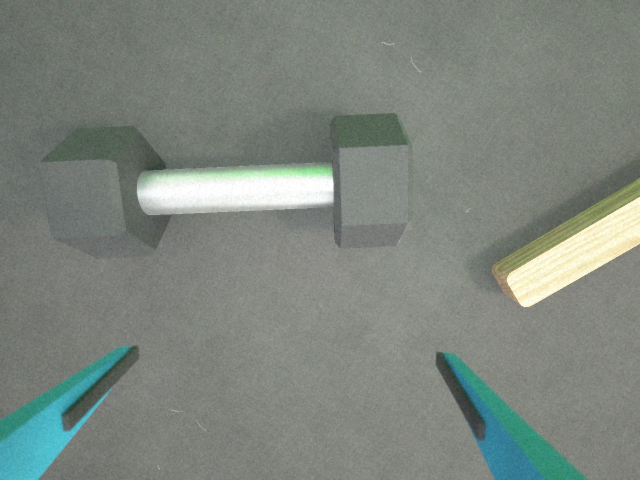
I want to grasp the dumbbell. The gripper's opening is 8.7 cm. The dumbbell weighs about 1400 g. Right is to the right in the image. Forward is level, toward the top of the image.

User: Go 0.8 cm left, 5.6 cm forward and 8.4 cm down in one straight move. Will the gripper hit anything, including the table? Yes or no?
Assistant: Yes
